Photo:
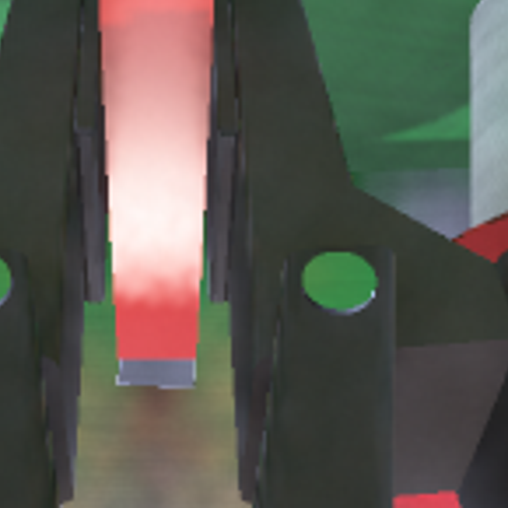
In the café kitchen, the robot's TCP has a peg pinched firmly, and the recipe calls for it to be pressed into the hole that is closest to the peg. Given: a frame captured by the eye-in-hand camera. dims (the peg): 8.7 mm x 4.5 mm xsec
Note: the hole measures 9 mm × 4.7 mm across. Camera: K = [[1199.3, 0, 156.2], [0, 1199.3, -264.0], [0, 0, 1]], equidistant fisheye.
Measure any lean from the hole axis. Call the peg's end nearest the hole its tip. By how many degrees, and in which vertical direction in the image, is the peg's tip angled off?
14° down
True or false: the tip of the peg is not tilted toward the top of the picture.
True
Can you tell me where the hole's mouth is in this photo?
(156, 366)
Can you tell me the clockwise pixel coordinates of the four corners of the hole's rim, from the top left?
(120, 347), (193, 349), (193, 385), (119, 383)
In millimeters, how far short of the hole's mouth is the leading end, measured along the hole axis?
Hard to tell when looking along the axis: roughly 10 to 26 mm. A look from the side would settle it.
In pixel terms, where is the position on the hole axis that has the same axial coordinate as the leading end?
(156, 341)
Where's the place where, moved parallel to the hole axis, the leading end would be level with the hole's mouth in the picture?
(156, 367)
